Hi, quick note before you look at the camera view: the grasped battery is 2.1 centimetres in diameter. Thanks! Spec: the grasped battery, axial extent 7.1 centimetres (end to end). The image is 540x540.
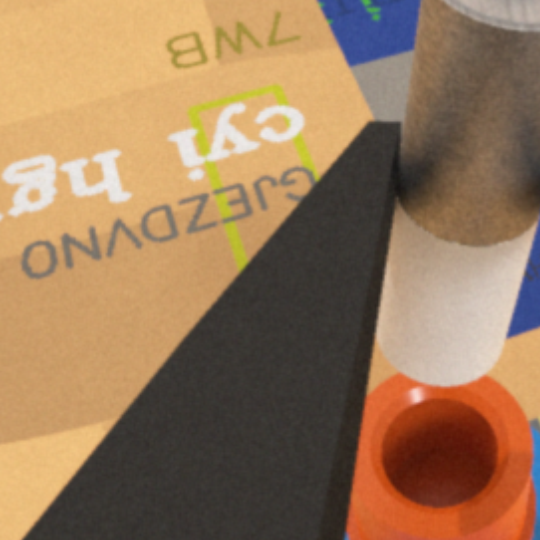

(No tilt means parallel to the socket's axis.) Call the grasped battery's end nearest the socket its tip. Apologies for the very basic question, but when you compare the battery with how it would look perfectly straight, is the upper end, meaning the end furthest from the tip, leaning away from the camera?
Yes
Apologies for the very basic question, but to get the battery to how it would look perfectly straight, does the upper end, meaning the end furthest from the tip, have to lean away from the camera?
No
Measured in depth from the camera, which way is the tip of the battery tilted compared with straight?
Toward the camera
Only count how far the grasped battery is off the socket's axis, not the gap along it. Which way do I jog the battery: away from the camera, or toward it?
toward
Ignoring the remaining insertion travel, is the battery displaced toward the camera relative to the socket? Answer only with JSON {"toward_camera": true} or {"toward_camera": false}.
{"toward_camera": false}
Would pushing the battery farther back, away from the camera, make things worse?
Yes
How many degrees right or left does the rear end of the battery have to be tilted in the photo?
8° left.
